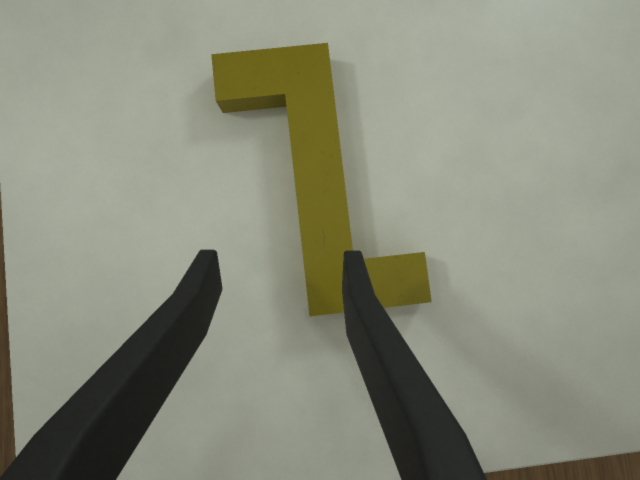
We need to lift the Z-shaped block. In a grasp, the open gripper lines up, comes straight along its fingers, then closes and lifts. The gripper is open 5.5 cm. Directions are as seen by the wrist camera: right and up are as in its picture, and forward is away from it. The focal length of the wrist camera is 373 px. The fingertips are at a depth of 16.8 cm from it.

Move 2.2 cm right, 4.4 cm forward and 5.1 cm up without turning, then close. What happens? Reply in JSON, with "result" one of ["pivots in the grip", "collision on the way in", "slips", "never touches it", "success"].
{"result": "success"}

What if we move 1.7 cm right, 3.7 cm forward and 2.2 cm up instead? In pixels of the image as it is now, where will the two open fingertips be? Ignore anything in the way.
(268, 224) and (368, 225)

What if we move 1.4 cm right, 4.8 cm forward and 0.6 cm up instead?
(267, 253) and (362, 254)
